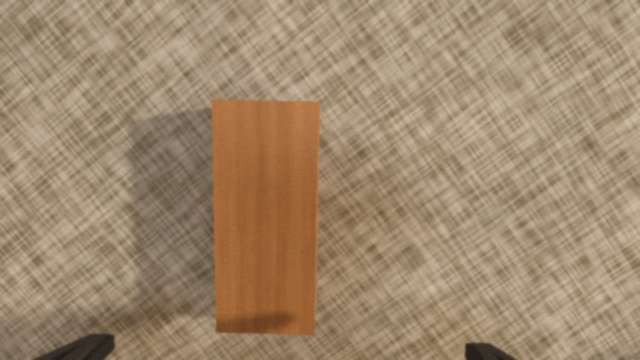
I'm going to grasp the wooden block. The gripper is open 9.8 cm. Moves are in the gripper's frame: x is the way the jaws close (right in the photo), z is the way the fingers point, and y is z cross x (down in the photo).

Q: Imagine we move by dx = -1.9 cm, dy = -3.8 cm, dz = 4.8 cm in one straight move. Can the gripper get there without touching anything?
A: Yes.
